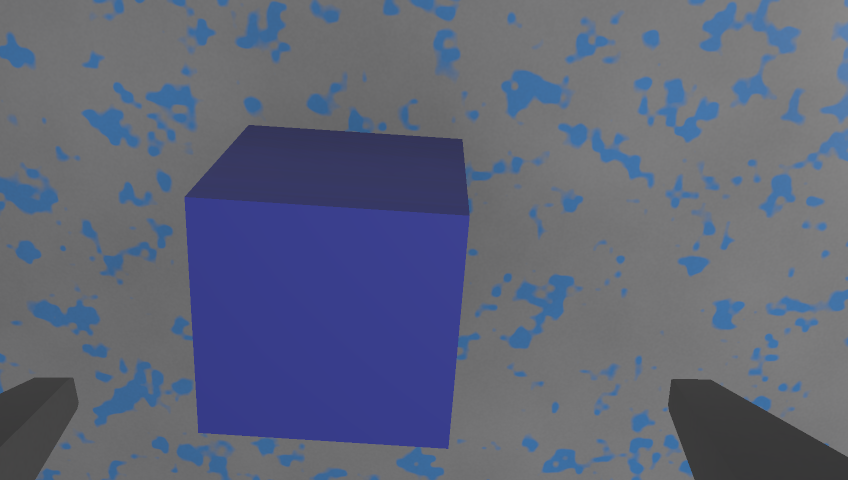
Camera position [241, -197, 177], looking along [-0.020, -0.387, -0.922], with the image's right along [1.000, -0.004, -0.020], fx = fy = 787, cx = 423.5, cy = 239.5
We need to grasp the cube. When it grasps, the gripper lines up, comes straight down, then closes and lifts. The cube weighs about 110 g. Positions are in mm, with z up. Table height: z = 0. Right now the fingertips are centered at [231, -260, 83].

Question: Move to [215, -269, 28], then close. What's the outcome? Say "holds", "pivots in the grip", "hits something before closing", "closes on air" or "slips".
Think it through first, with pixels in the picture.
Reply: Open fingertips: [118, 280] and [514, 280]
Their height above the table: 28 mm
Way in: clear.
The fingers overlap it by 22 mm from their tips.
Width at the pads: 49 mm
Once gripped, the pads press on it head-on.
Weight: about 110 g
Center of mass: [340, 274], 1 mm horizontally from the middle of where it's gripped
The pads can hold that.
Answer: holds

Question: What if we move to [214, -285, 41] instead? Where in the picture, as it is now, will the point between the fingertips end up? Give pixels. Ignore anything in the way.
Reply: [305, 378]

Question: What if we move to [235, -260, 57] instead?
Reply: [403, 304]

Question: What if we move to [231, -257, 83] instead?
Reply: [369, 375]
